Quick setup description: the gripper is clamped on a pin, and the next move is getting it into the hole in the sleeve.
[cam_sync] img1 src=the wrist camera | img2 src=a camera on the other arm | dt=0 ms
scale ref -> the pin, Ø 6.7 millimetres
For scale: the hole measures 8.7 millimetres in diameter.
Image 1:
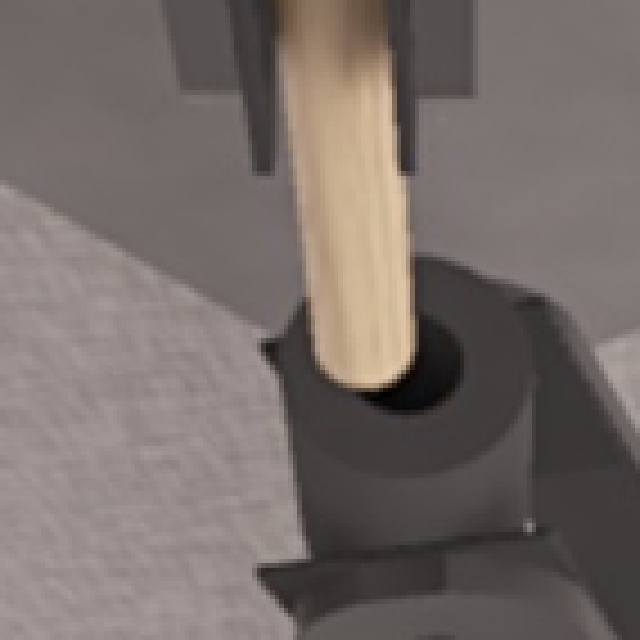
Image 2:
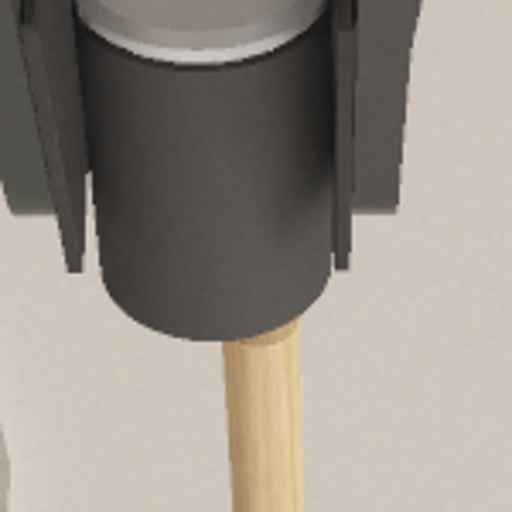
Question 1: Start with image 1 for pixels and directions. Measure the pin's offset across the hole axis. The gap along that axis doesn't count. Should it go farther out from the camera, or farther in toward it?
Farther out from the camera, 3.1 mm.
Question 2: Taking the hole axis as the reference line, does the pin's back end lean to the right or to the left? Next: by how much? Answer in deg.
0°
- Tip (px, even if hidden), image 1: (364, 349)
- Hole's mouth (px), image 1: (406, 363)
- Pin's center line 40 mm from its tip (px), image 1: (335, 10)
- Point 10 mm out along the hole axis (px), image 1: (402, 294)
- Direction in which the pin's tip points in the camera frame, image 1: [-0.03, 0.39, 0.92]
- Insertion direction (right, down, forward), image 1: [-0.03, 0.40, 0.92]
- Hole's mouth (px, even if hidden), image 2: (216, 260)
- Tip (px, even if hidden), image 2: (259, 311)
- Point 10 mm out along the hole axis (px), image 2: (221, 349)
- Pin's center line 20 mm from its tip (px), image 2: (266, 470)
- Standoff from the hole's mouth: 8.2 mm
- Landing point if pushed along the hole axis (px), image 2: (257, 238)
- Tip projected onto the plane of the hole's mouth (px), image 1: (369, 403)
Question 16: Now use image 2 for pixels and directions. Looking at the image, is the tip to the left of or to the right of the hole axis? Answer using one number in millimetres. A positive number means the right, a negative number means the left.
3.4
